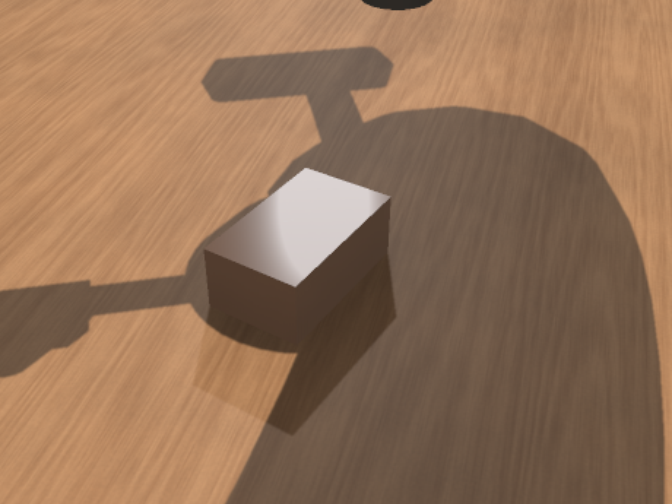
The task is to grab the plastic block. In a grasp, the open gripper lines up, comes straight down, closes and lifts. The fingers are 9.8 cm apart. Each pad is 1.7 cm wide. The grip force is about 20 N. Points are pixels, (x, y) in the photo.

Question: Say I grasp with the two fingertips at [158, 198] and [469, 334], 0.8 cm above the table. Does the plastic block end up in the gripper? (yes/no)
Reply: yes
